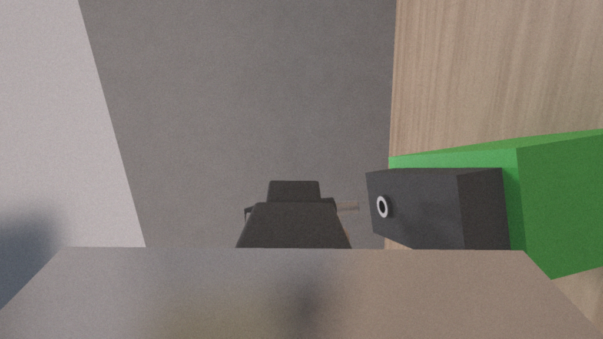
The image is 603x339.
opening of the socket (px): (382, 206)
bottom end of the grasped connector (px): (358, 206)
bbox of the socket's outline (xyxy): [379, 200, 385, 213]
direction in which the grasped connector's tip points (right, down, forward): [0.98, -0.07, 0.16]
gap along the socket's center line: 12.2 mm
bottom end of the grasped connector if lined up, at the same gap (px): (356, 211)
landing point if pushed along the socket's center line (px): (384, 201)

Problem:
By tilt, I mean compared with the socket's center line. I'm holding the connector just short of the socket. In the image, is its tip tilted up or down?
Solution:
Down

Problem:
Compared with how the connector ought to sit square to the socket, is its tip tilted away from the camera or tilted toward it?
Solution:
Toward it
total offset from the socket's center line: 3.7 mm
